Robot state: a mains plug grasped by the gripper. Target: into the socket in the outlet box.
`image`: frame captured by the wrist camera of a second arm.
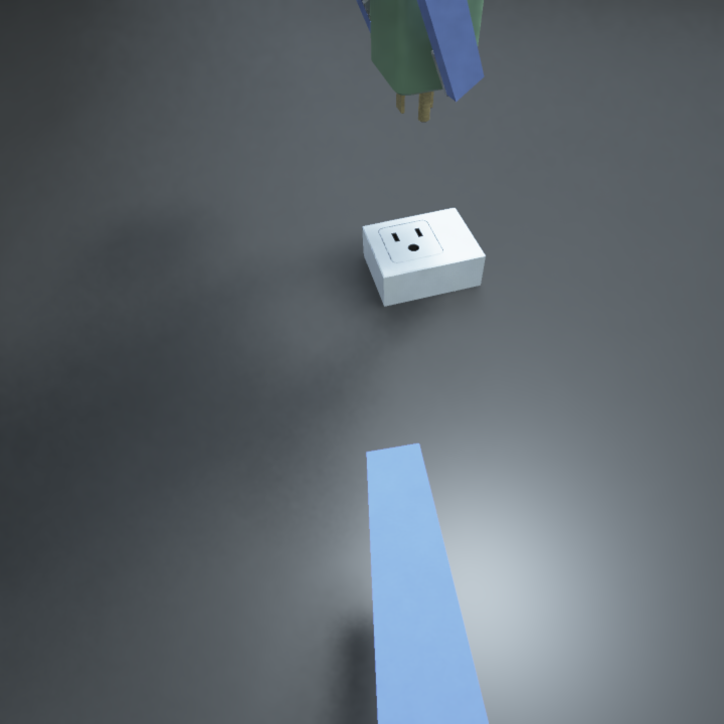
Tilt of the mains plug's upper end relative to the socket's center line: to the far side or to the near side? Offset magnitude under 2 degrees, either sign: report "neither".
neither
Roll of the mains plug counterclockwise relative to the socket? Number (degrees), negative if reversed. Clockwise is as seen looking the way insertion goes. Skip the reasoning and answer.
2
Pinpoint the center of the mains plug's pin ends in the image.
(418, 113)
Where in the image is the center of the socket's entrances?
(410, 240)
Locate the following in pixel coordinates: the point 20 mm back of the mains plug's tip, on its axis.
(421, 62)
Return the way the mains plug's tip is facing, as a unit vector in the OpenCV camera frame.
[0.04, 0.61, 0.79]
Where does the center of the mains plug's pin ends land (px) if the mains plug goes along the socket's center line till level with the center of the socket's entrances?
(414, 239)
